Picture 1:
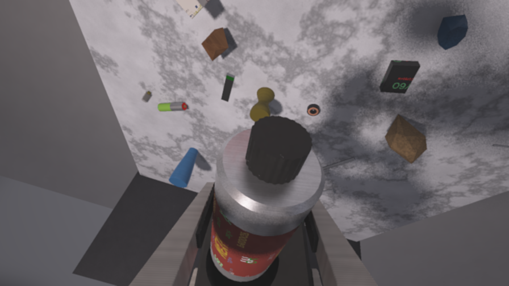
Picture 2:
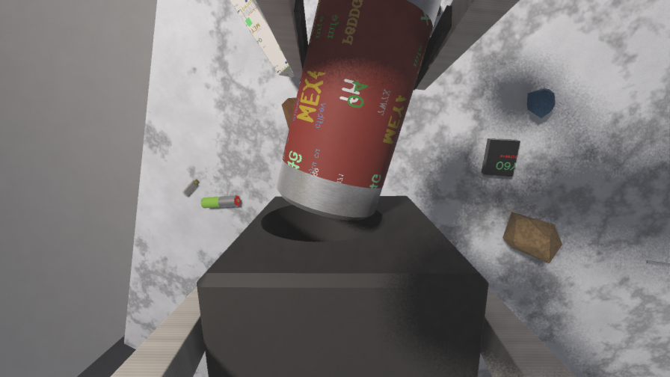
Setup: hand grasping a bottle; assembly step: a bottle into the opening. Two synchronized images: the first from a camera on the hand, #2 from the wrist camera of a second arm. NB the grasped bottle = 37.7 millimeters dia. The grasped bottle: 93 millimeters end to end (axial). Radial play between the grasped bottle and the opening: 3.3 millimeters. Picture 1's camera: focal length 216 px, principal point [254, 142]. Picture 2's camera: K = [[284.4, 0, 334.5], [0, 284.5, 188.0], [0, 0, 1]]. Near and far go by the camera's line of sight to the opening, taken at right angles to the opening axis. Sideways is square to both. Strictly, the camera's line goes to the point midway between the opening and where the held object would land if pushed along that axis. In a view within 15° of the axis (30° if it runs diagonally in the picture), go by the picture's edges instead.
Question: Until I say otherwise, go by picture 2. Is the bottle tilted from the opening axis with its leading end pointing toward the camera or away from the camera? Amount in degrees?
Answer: 1° away
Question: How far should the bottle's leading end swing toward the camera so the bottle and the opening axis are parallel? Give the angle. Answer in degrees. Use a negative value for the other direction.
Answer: 1
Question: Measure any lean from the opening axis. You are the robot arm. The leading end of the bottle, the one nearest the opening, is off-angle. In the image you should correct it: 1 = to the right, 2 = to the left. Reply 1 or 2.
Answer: 1
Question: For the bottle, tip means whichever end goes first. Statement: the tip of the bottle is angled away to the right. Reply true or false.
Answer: false
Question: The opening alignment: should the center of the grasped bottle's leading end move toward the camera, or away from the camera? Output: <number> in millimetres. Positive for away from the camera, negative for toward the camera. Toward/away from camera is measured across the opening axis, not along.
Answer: -4.6
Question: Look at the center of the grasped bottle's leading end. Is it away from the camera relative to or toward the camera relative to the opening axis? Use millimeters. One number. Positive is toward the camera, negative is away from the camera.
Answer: -4.6
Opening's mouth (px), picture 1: [242, 256]
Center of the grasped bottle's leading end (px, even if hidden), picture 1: [242, 246]
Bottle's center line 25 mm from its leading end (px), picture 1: [248, 229]
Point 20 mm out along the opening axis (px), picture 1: [236, 244]
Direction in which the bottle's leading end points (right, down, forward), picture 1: [-0.17, 0.69, 0.70]
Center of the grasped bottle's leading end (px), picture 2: [324, 201]
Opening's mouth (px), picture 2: [323, 217]
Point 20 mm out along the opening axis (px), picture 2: [322, 162]
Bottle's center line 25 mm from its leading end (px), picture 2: [342, 136]
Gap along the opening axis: 4.6 mm
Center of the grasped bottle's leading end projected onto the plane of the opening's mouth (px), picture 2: [325, 213]
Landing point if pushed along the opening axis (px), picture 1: [243, 248]
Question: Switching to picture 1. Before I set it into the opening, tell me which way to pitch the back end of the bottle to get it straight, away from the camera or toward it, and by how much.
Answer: Away from the camera by 7°
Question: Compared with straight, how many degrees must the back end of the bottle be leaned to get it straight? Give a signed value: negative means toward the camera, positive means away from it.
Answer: +7°
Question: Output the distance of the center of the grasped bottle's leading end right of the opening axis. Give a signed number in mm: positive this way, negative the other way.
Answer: 2.5
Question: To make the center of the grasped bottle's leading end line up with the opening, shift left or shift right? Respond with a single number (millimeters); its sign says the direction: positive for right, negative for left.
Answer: -2.5
